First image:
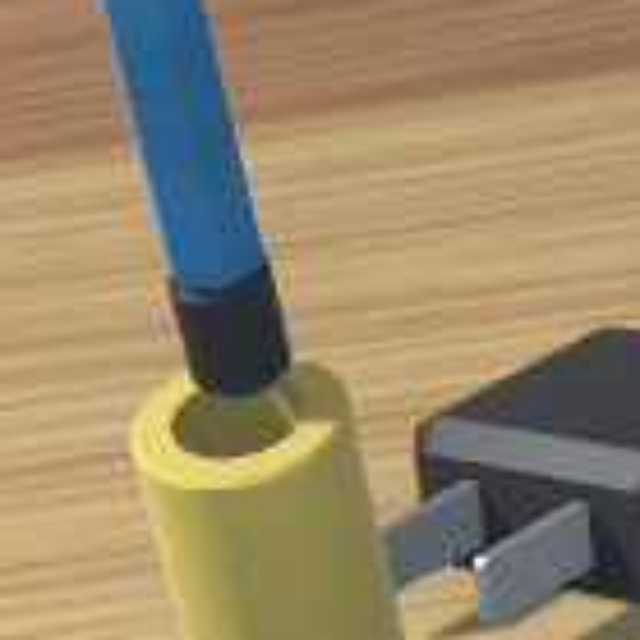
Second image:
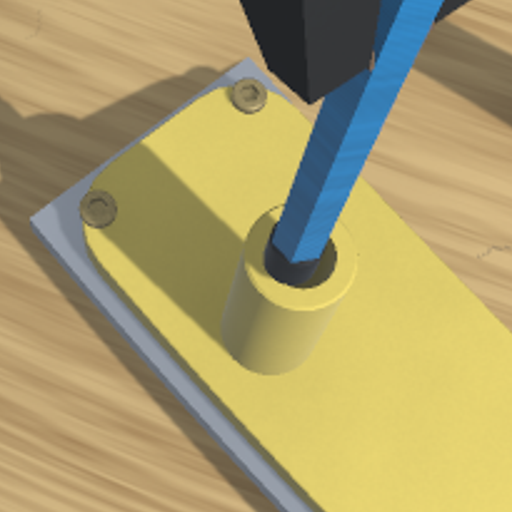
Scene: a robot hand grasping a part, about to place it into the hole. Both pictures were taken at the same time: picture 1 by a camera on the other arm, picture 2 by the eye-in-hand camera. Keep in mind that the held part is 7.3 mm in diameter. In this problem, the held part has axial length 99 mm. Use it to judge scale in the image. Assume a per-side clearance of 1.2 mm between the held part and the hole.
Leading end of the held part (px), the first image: (243, 375)
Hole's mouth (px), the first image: (238, 416)
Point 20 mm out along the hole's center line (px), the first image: (179, 183)
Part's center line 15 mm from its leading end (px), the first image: (200, 202)
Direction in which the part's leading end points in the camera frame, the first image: [0.21, 0.82, 0.54]
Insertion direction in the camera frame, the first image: [0.22, 0.82, 0.54]
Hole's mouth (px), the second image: (301, 254)
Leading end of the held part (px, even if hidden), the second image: (289, 261)
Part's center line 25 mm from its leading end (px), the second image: (317, 194)
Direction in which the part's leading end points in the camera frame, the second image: [-0.24, 0.44, 0.86]
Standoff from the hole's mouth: 2 mm
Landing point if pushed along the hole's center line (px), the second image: (287, 265)
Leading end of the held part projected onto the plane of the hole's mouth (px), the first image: (248, 394)
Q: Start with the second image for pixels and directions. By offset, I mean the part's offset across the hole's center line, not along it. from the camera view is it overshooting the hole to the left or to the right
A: to the left
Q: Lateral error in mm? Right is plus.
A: -1 mm
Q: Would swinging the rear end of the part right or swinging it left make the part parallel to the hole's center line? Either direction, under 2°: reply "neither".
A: neither
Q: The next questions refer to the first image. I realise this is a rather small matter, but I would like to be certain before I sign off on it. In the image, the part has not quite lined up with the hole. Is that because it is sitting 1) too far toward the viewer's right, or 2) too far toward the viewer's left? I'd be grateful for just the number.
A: 1
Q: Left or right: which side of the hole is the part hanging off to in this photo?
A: right
